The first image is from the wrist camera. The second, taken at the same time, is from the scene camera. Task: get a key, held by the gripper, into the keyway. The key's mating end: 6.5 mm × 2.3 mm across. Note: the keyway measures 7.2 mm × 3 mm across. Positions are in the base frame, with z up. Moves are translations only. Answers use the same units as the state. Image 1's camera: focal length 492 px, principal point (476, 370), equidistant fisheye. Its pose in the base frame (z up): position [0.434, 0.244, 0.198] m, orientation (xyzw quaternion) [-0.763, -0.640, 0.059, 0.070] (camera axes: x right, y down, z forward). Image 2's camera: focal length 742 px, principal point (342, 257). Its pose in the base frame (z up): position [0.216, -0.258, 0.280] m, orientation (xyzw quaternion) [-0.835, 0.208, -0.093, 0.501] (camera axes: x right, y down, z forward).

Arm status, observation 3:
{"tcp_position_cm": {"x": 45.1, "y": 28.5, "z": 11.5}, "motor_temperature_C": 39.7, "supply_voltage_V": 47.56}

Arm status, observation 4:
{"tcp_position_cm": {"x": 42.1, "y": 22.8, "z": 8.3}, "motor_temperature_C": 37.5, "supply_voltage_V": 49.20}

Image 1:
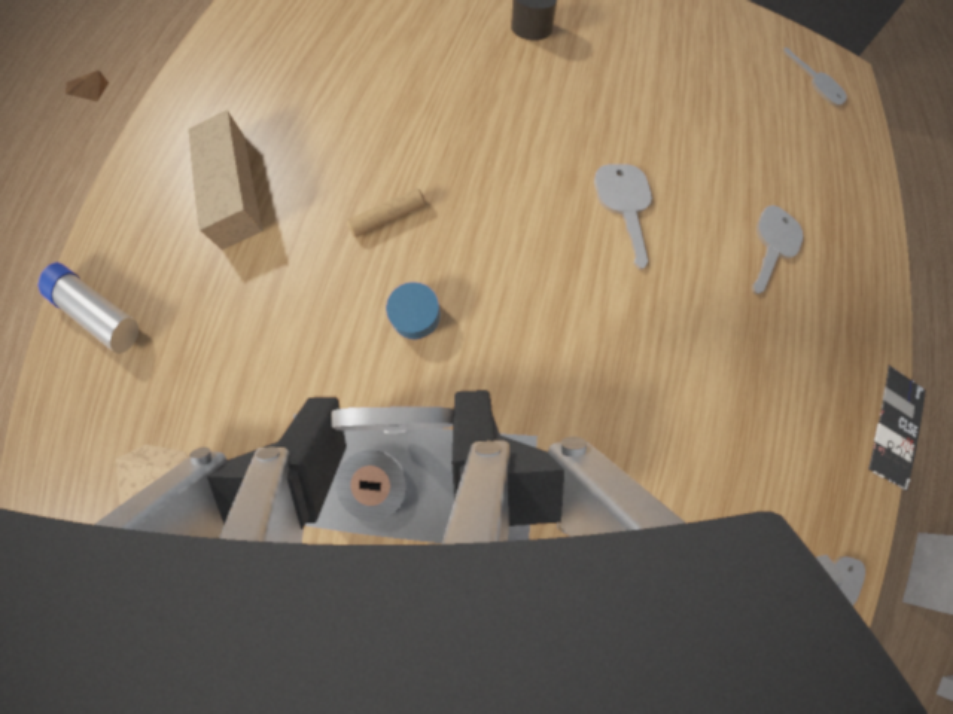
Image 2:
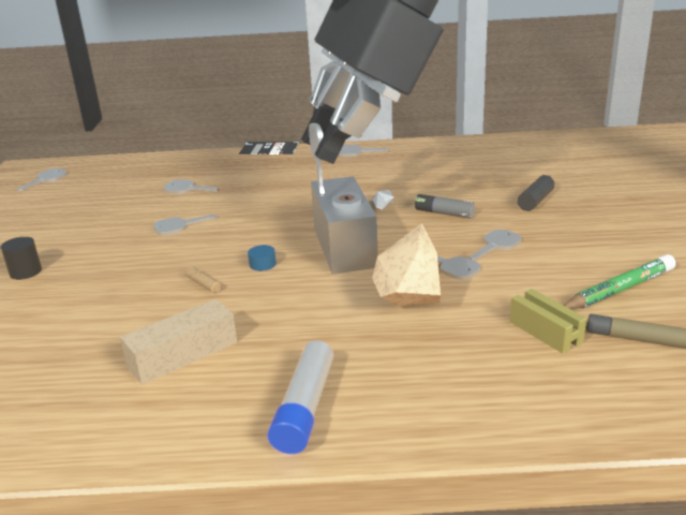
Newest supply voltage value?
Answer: 49.20 V
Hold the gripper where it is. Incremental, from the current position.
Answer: {"x": 0.0, "y": 0.0, "z": 0.0}
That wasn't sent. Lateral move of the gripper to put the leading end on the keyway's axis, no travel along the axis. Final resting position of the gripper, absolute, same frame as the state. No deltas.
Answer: {"x": 43.7, "y": 21.8, "z": 8.3}
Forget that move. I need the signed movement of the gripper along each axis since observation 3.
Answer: {"x": -3.0, "y": -5.7, "z": -3.2}
